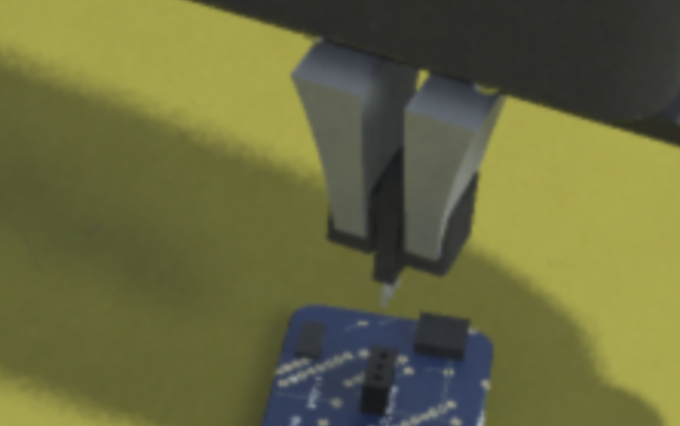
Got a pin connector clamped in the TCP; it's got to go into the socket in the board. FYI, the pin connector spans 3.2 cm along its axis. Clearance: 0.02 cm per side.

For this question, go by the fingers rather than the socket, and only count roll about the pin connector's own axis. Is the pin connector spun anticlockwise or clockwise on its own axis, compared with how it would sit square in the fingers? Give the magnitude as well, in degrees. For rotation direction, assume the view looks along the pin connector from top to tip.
Unclear from this view: somewhere between 7 degrees clockwise and 21 degrees anticlockwise. I'd look again from closer, or from another side.
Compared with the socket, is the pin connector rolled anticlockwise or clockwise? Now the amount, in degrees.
Can't tell exactly from this view: somewhere between 33 degrees clockwise and 5 degrees clockwise. A closer look or another angle would help.
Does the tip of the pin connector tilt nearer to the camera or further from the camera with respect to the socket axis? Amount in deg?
nearer, 2 degrees
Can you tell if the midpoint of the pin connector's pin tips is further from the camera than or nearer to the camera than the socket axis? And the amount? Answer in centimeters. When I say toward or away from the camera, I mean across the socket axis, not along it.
further, 0.4 cm
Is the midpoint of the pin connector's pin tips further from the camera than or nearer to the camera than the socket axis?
further
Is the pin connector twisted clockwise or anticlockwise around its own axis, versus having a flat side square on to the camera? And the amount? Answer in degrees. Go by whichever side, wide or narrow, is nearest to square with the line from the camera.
Unclear from this view: probably between 22 degrees clockwise and 6 degrees anticlockwise. A closer look or another angle would help.
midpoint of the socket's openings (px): (380, 366)
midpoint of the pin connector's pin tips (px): (390, 295)
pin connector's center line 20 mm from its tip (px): (397, 215)
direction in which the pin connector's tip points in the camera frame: [-0.07, 0.84, 0.54]
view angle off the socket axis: 49 degrees
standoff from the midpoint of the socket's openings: 1.5 cm
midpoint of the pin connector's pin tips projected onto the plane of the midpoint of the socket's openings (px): (383, 352)
